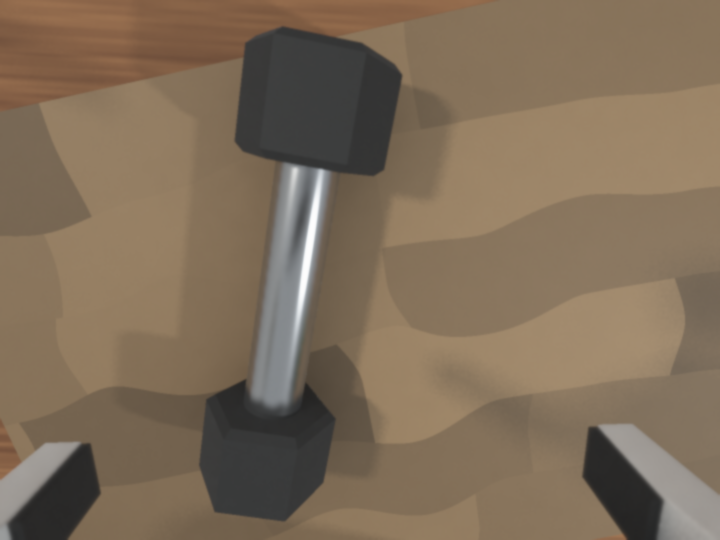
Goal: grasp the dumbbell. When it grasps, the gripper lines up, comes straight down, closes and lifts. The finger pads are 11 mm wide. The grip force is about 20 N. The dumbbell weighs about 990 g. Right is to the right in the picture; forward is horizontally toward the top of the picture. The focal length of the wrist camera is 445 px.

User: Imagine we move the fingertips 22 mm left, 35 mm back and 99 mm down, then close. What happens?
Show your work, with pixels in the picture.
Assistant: Open fingertips: [187, 378] and [404, 371]
Their height above the table: 21 mm
Way in: clear.
The fingers overlap it by 15 mm from their tips.
Width at the pads: 25 mm
Once gripped, the pads press on it about 10° from head-on.
Weight: about 990 g
Center of mass: [289, 291], 39 mm horizontally from the middle of where it's gripped
That's more twist than the pads can resist.
Answer: It swings in the fingers, since they grip too far from its center of mass.

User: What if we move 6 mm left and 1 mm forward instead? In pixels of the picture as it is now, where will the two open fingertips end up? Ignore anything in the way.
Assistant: [61, 462] and [551, 446]

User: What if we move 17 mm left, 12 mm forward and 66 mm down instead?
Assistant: [151, 297] and [435, 289]

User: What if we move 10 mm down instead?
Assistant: [123, 434] and [559, 420]
